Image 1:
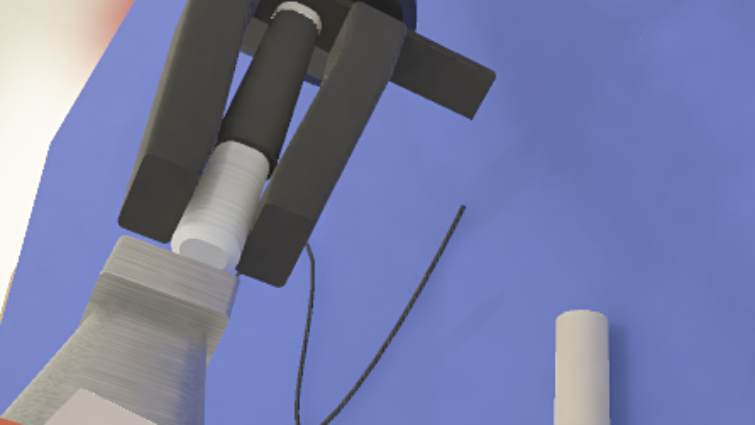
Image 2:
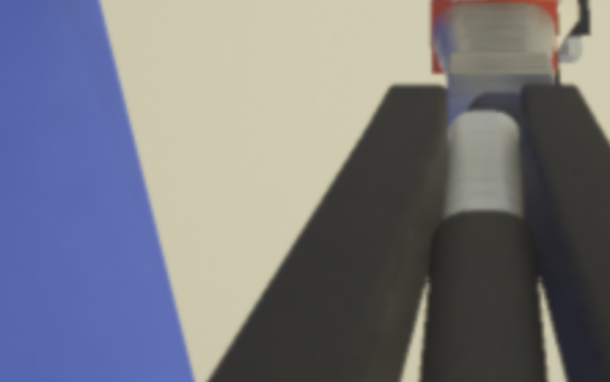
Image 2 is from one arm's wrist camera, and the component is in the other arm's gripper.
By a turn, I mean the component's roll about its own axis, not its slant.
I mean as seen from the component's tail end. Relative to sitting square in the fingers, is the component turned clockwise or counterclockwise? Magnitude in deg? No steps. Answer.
counterclockwise, 6.8°
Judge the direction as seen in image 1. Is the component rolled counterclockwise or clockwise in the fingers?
counterclockwise
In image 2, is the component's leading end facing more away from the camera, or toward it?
toward
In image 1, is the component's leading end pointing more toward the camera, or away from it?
away
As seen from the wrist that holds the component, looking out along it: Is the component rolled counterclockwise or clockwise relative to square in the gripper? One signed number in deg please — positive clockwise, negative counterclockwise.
-6.8
